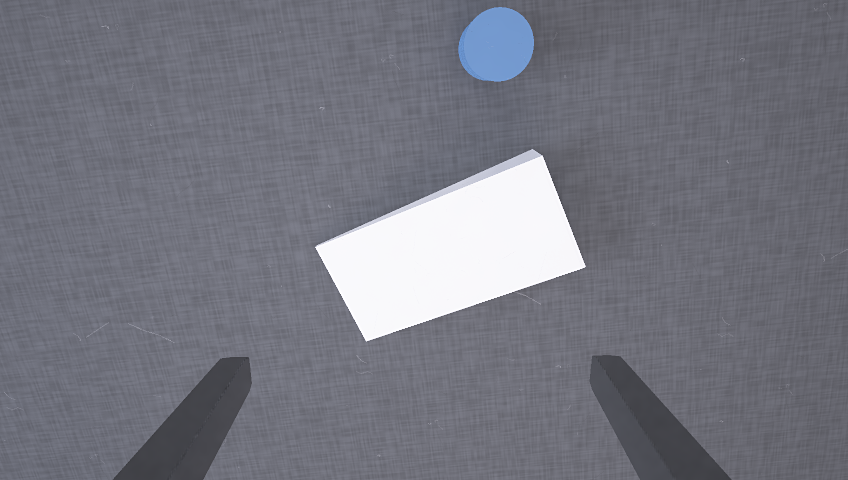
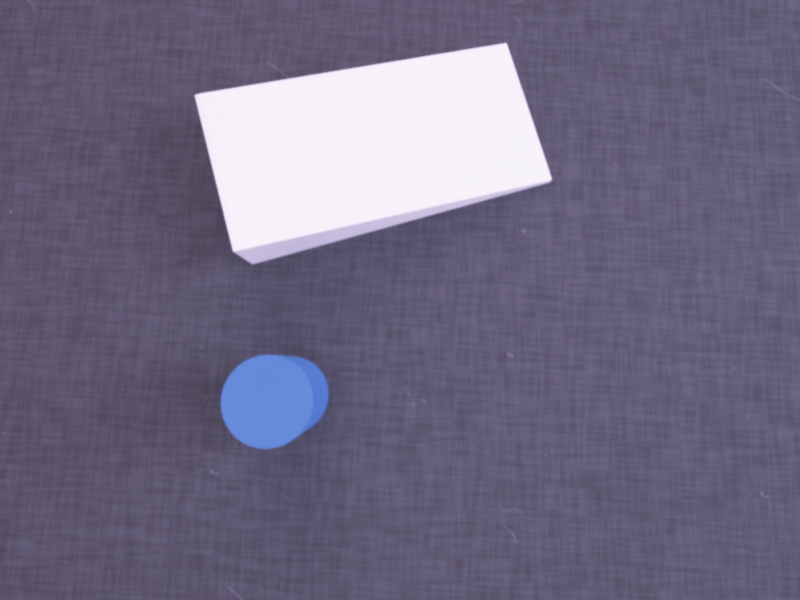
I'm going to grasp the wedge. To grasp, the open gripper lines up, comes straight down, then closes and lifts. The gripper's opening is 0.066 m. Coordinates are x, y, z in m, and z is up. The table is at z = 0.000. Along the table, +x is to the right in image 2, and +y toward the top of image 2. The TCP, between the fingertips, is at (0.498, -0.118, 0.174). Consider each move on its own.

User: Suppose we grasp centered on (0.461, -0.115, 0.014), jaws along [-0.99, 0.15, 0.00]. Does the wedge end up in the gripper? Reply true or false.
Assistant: false

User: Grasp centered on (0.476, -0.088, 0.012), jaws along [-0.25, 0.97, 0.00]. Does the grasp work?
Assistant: Yes.

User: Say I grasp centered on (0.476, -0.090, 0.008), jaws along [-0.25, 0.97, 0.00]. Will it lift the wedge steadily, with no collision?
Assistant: Yes.
